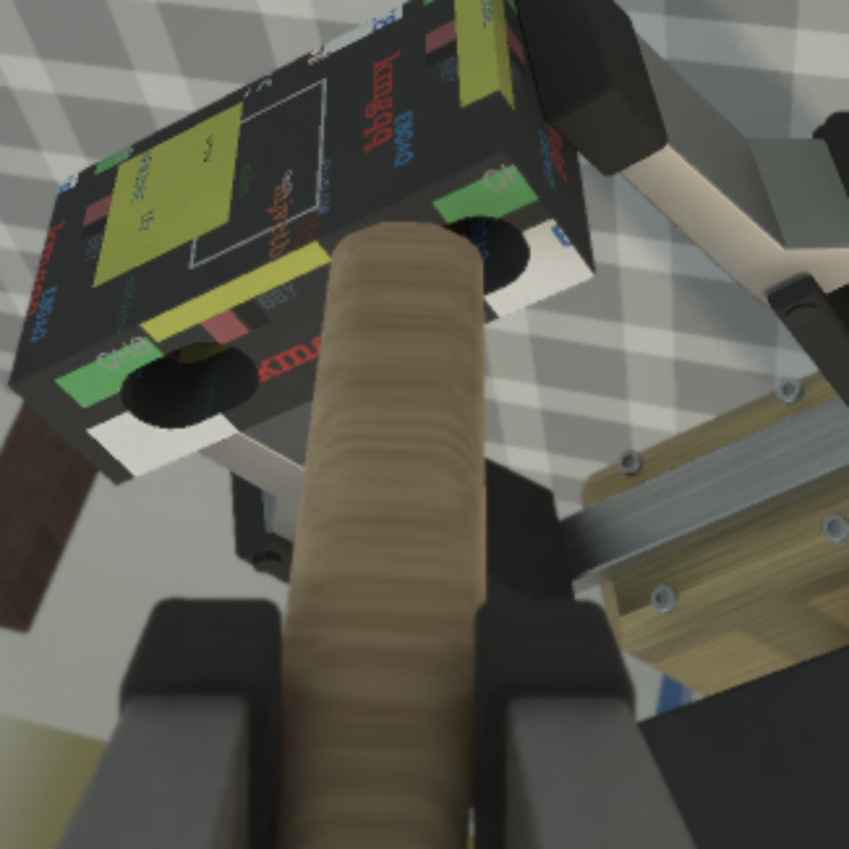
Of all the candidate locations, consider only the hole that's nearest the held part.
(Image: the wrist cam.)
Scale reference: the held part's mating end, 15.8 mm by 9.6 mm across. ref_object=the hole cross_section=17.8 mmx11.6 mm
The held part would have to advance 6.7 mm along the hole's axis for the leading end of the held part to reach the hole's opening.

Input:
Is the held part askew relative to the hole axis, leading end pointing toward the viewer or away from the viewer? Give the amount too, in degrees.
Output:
away, 6°

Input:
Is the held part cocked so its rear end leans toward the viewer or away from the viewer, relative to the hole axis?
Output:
toward

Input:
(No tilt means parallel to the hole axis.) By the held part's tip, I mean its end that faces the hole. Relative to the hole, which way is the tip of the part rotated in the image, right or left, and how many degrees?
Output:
Right, 2 degrees

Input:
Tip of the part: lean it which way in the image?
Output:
Left

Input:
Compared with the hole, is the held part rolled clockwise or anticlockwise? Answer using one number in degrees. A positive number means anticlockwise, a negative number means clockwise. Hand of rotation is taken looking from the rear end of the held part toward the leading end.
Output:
-32

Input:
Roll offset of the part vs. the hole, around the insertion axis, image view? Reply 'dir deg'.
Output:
cw 32
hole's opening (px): [454, 266]
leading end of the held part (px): [408, 244]

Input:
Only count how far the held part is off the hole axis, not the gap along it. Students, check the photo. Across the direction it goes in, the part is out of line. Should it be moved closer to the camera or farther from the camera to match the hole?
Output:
Farther

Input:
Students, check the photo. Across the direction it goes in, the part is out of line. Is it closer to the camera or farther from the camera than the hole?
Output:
Closer

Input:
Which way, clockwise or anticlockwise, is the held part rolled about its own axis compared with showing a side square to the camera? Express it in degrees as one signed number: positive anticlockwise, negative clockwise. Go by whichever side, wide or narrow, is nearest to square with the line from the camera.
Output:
+2
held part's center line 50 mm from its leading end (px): [385, 612]
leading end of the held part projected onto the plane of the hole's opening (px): [407, 204]
